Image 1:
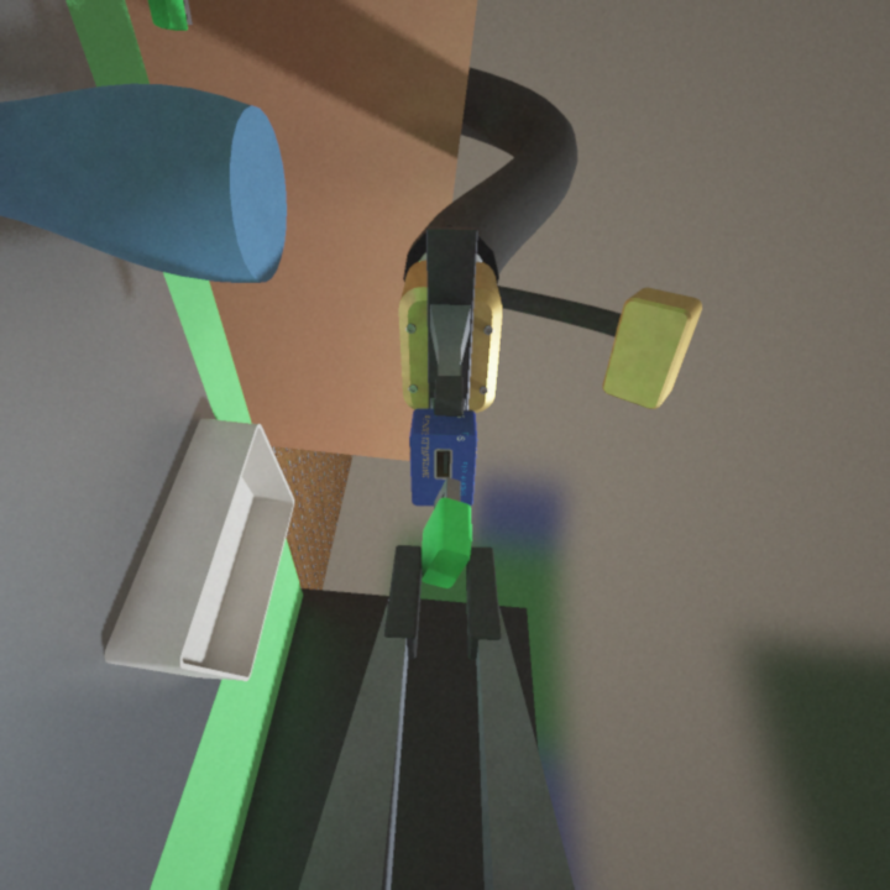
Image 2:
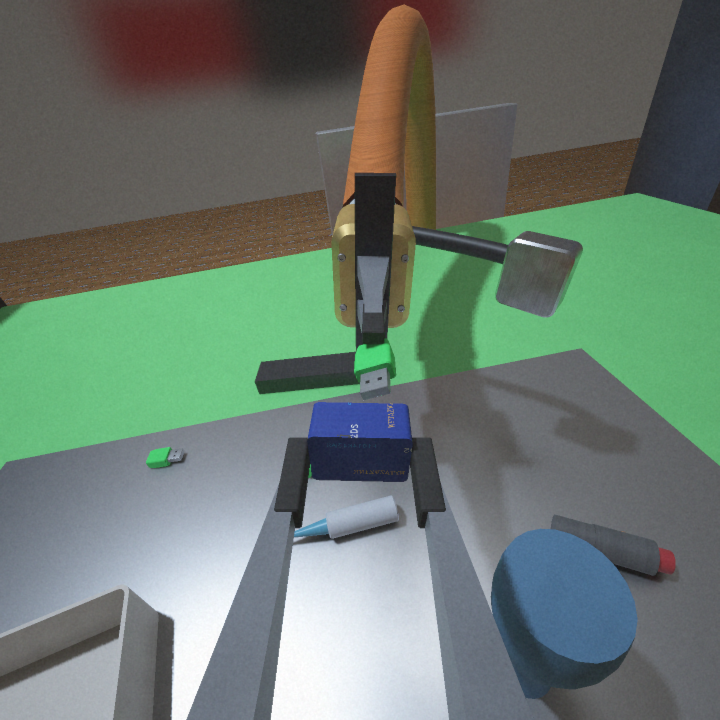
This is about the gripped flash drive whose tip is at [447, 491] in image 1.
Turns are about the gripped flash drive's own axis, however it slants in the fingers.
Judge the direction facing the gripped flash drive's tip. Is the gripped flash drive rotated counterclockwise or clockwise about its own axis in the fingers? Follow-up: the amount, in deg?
Counterclockwise, 21 deg
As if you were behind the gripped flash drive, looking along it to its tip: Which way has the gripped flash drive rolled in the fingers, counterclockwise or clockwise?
Clockwise
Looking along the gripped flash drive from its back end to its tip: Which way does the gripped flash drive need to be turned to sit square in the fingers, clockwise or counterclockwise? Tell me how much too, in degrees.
Counterclockwise, 21 deg
